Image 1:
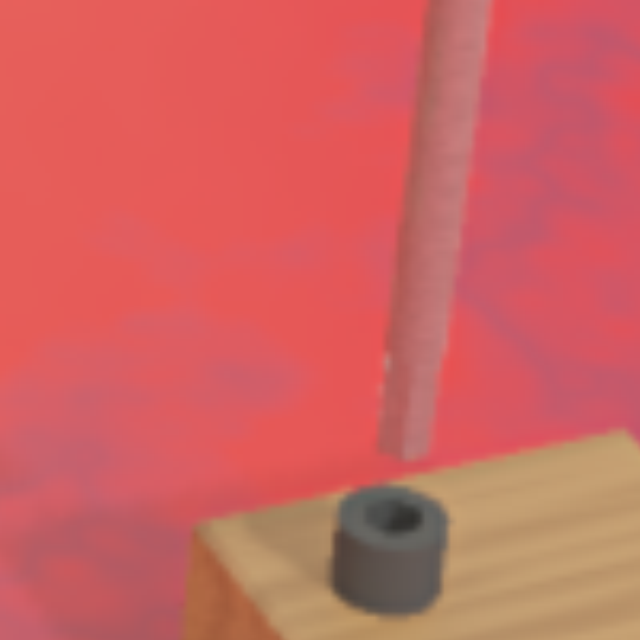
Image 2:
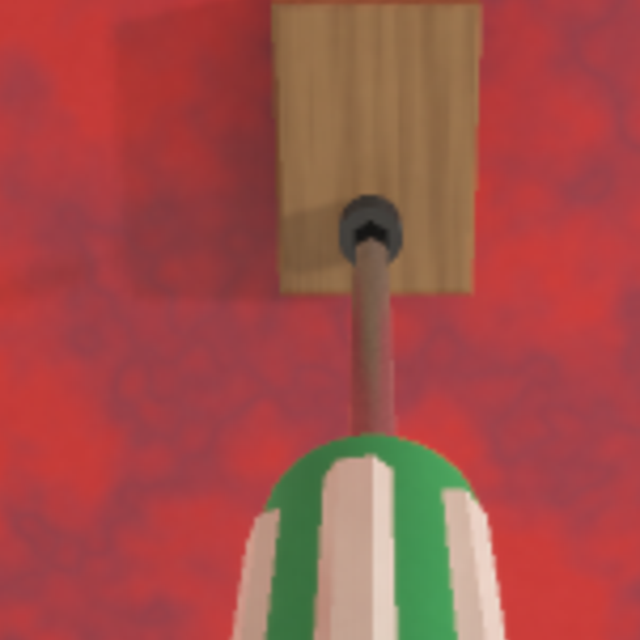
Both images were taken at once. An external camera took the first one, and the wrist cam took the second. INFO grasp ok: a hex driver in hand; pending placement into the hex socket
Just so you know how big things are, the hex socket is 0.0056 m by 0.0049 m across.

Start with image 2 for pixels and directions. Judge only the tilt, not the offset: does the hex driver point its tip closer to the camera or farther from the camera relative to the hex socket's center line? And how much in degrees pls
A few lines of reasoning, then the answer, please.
If it were straight, the hex driver would be seen about 17° from end-on
It's seen about 17° from end-on
Its back end leans 17 - 17 = 0°
=> 0 degrees

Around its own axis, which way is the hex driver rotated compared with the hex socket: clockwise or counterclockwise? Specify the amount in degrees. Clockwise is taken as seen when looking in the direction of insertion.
Can't tell exactly from this view: probably between 20 degrees clockwise and 9 degrees counterclockwise. I'd look again from closer, or from another side.
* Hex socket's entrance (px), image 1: (393, 516)
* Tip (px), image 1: (402, 446)
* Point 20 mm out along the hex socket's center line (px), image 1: (418, 322)
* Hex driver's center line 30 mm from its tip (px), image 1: (440, 144)
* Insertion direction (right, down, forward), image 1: [0.00, 0.84, 0.54]
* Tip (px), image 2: (371, 254)
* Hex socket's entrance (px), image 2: (370, 239)
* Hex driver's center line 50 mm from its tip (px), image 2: (371, 386)
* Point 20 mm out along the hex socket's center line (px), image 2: (371, 282)
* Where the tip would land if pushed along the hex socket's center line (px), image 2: (370, 239)
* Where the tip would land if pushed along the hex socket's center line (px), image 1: (393, 517)

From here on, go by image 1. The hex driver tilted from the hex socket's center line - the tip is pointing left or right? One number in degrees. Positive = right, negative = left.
0
